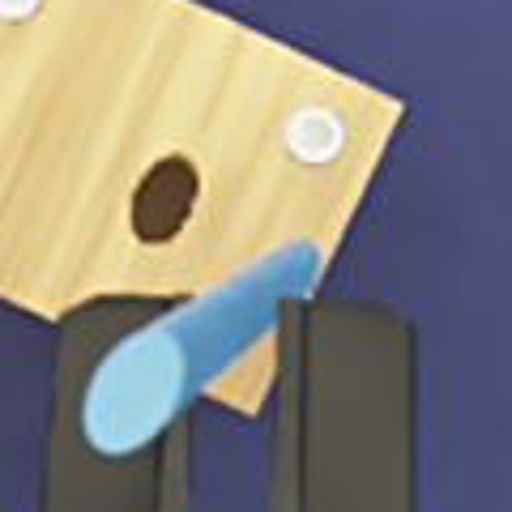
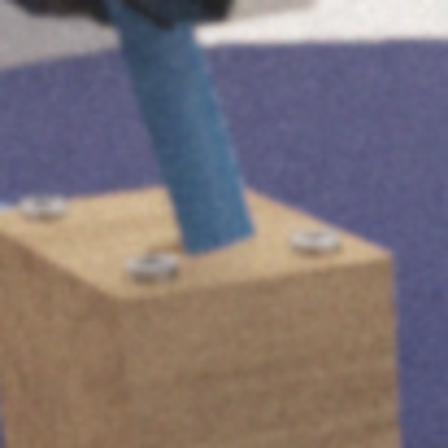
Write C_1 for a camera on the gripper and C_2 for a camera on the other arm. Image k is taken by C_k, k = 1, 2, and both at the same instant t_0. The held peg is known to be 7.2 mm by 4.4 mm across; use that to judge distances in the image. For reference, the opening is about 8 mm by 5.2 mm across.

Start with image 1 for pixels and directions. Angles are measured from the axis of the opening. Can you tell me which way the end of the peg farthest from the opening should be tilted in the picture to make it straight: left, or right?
Right
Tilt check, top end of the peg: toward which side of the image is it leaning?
Left
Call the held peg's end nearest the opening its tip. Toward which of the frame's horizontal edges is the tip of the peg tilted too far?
Toward the top edge
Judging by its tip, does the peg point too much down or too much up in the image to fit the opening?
up
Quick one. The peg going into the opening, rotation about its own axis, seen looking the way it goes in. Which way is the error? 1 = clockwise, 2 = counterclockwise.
1
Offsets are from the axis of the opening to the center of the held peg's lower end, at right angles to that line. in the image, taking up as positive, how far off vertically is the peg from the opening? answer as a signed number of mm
-6.1 mm
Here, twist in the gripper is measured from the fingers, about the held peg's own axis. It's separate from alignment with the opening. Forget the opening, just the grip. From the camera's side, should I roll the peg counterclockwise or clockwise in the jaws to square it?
counterclockwise
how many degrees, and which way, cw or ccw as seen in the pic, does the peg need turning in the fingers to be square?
29° ccw
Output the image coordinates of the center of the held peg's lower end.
[288, 276]
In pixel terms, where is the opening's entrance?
[164, 200]
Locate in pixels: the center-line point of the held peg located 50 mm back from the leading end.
[153, 377]
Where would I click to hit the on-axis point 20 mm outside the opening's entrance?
[166, 195]
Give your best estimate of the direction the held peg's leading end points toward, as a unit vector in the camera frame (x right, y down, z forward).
[0.16, -0.08, 0.98]
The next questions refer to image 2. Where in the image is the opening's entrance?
[184, 246]
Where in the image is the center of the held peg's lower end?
[221, 245]
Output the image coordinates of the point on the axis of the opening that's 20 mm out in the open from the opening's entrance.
[166, 33]
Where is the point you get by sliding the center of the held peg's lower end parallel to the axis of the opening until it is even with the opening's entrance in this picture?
[224, 275]
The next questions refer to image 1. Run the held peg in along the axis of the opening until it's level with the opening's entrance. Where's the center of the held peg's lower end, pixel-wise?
[286, 275]
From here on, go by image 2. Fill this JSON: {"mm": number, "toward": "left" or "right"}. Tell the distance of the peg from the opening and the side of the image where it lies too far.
{"mm": 3.5, "toward": "right"}
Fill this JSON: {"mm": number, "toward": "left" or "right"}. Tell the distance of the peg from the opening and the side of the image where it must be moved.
{"mm": 3.5, "toward": "left"}
